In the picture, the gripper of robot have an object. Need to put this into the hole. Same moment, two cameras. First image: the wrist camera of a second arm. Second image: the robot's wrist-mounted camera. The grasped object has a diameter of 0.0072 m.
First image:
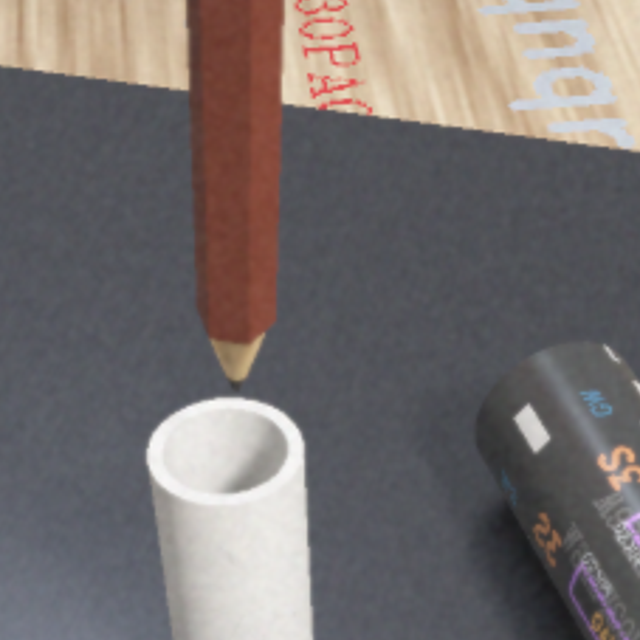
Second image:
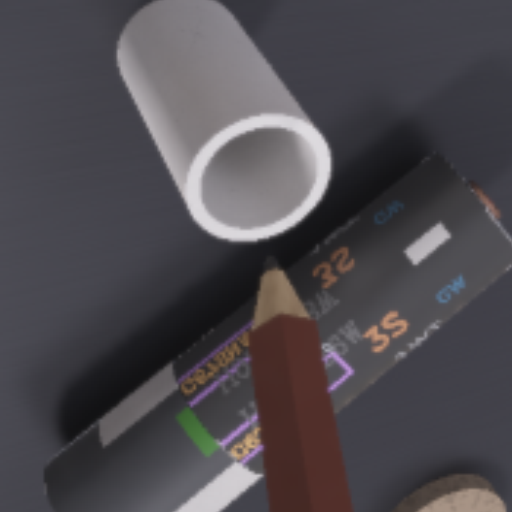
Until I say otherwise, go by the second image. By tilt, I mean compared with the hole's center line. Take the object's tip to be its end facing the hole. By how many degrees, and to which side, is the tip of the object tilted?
13° to the right
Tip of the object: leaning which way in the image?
Right
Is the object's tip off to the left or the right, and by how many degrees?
The right, 13°
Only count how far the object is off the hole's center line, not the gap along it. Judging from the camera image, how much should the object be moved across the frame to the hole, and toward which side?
3 mm toward the right
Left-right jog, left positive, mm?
-3 mm
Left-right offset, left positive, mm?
3 mm
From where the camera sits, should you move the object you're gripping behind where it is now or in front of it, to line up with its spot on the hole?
In front
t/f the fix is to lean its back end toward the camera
true
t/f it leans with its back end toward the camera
false
